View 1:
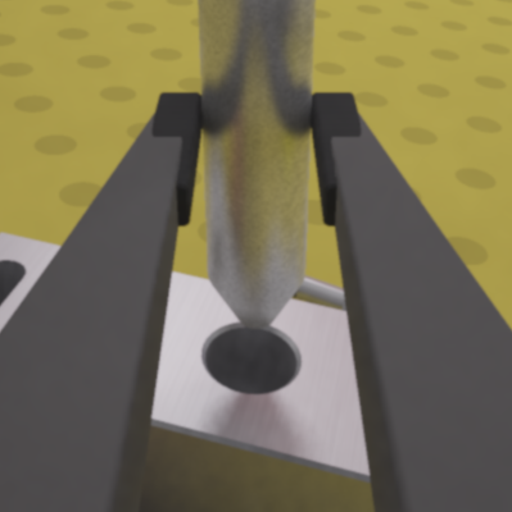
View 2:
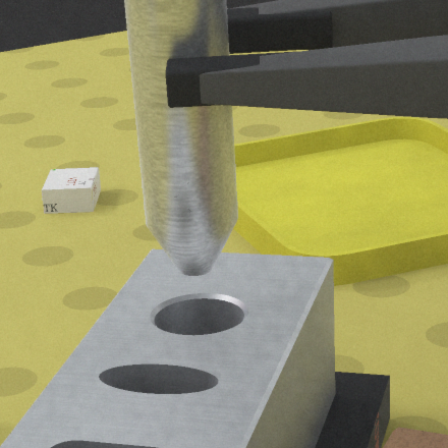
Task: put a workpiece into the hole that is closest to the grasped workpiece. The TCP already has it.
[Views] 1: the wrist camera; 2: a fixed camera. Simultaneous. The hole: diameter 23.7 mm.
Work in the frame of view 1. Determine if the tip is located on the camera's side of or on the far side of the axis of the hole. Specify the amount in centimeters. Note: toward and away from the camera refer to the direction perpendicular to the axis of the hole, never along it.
0.01 cm to the far side
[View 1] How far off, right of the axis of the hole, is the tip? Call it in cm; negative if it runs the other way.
0.00
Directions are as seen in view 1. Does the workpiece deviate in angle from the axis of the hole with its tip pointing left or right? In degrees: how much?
5° right
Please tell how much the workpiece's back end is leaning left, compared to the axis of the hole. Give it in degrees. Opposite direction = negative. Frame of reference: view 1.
+5
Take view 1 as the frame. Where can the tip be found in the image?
(256, 316)
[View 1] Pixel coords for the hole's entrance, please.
(251, 355)
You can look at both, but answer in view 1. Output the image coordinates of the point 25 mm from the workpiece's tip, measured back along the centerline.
(256, 233)
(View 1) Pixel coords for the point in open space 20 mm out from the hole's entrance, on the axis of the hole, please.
(259, 294)
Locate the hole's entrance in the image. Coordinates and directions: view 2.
(198, 313)
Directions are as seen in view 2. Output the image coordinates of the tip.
(195, 267)
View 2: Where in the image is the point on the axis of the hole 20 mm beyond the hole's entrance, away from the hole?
(194, 242)
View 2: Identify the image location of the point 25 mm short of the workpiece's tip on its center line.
(188, 178)
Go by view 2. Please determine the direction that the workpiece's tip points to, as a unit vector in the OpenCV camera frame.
[0.07, 0.84, 0.54]
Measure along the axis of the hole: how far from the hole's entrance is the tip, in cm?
1.32 cm
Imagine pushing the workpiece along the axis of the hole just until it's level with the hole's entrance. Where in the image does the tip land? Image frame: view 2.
(198, 313)
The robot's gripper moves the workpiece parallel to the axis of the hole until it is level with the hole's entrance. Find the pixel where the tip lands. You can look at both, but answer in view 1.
(251, 355)
